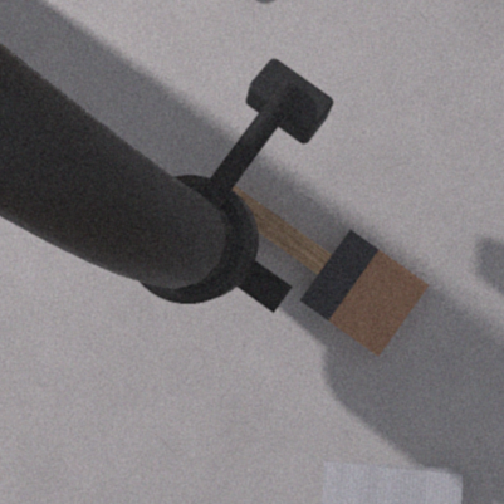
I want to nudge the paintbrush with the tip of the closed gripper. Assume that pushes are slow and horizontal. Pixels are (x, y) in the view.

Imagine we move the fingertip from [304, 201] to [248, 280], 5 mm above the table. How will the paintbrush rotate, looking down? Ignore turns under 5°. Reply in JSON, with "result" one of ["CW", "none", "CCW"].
{"result": "CCW"}
